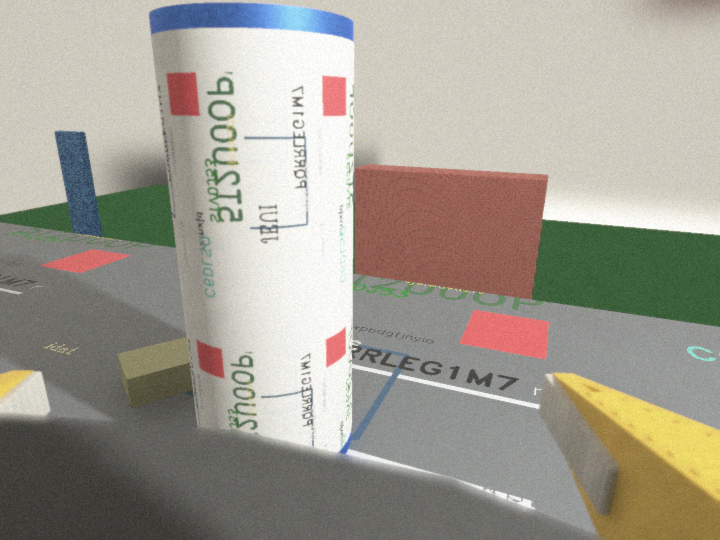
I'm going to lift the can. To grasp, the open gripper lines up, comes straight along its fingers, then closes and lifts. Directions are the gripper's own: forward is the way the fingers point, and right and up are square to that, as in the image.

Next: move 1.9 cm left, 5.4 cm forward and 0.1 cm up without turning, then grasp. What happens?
It slips out as the fingers close.

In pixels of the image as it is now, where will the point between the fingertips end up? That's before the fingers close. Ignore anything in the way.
(251, 278)

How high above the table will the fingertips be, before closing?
6.8 cm

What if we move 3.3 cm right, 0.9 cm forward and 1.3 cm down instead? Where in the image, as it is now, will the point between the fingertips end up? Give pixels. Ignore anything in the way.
(471, 424)

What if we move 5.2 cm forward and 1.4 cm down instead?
(318, 329)

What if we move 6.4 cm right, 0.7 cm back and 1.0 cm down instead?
(678, 469)

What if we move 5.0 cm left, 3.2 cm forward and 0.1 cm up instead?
(95, 309)
